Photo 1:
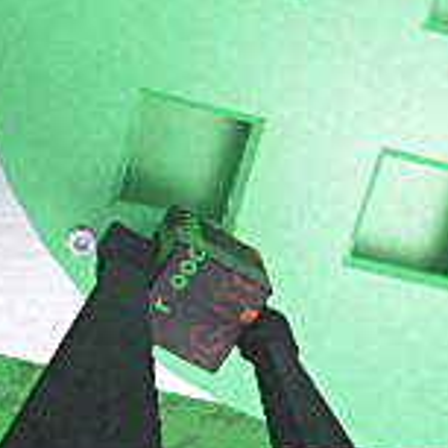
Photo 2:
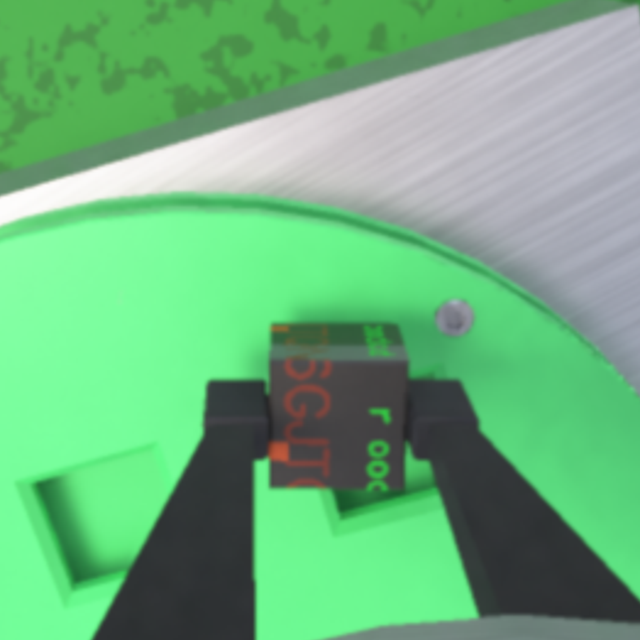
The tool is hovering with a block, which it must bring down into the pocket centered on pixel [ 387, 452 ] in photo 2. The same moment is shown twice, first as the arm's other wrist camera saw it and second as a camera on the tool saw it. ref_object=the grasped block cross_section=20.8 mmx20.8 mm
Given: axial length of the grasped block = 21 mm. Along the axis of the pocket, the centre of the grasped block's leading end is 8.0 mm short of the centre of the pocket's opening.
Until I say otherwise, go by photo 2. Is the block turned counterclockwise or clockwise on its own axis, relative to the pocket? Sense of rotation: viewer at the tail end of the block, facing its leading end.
Clockwise

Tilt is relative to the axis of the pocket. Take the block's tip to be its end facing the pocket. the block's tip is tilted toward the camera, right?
no

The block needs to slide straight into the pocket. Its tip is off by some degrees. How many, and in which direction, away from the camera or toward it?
2 degrees, away from the camera.

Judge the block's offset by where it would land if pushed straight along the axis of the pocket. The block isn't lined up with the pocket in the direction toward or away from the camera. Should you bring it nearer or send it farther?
Farther

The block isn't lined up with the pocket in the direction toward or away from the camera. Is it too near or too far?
Too near
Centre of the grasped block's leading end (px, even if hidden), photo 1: [189, 266]
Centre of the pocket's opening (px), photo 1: [185, 165]
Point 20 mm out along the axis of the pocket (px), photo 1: [191, 192]
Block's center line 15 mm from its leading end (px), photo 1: [194, 297]
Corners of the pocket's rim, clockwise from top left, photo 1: [144, 98], [255, 125], [224, 229], [117, 204]
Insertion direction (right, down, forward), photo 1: [0.01, -0.32, 0.95]
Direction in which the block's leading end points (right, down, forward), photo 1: [0.00, -0.36, 0.93]
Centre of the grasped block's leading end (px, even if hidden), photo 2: [332, 381]
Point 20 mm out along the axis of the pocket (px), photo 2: [400, 504]
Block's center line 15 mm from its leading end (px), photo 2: [336, 413]
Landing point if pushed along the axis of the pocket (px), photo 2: [329, 365]
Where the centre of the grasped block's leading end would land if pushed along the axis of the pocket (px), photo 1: [186, 253]
